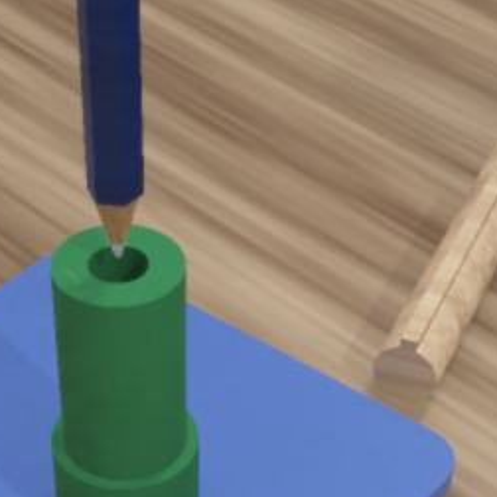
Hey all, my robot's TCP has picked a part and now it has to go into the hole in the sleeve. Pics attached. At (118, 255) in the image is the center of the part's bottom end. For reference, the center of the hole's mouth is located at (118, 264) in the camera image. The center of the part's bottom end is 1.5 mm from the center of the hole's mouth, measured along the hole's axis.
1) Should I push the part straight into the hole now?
Yes. It's lined up and straight, so slide it straight in.

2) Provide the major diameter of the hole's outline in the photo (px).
62 px

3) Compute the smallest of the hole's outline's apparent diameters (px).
37 px

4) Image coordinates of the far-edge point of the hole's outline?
(117, 245)

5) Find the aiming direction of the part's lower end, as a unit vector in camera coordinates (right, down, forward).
[0.00, 0.71, 0.71]

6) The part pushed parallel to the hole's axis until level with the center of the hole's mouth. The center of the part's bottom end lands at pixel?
(118, 263)

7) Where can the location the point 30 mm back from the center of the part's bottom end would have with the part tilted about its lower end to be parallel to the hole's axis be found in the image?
(110, 75)
